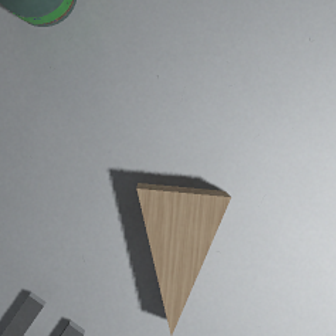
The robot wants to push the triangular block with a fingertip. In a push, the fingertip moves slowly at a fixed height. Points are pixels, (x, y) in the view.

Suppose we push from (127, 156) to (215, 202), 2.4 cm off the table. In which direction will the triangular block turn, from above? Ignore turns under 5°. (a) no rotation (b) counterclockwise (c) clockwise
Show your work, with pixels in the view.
In the view, it goes mostly right.
The center of mass is at (178, 235).
The push's line passes above the center of mass.
Pushing right, above the center of mass, turns it clockwise.
Answer: c
